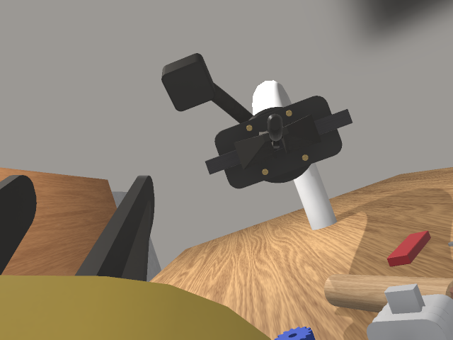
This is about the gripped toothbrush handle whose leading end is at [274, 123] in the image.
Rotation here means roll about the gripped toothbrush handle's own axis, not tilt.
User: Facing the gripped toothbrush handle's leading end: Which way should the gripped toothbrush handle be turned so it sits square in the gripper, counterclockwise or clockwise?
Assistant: Counterclockwise
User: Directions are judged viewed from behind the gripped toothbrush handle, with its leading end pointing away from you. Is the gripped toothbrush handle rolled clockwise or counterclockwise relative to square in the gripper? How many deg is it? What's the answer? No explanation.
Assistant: 17° counterclockwise
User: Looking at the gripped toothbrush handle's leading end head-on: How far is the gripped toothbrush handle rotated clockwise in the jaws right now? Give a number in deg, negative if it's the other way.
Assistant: +17
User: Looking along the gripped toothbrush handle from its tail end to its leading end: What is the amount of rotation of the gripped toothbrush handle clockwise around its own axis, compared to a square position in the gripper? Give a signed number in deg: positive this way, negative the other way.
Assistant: -17
